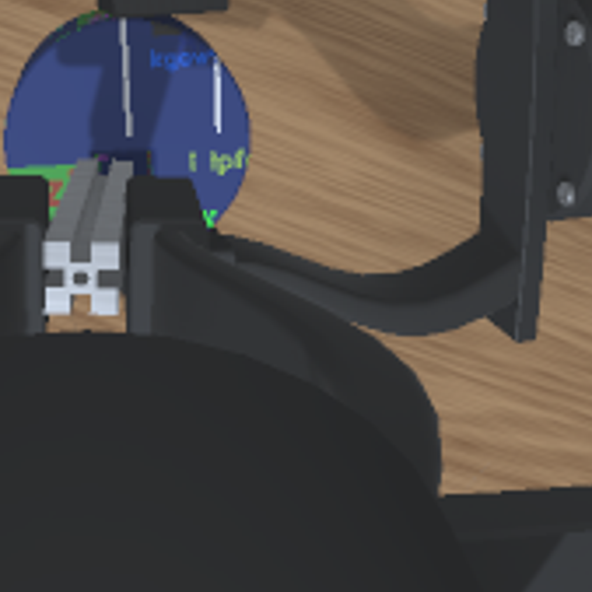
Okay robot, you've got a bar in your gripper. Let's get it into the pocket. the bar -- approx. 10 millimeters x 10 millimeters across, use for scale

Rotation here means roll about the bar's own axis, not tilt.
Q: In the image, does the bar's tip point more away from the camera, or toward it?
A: Away
